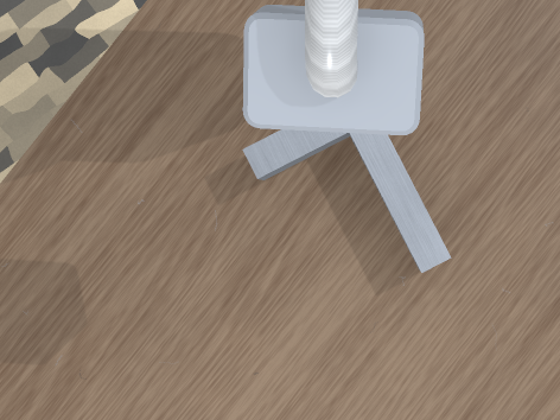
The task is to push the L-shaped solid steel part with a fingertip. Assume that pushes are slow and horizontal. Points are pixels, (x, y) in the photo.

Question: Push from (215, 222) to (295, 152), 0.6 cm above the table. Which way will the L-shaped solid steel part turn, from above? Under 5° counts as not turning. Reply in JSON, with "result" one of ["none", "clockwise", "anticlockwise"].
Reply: {"result": "clockwise"}
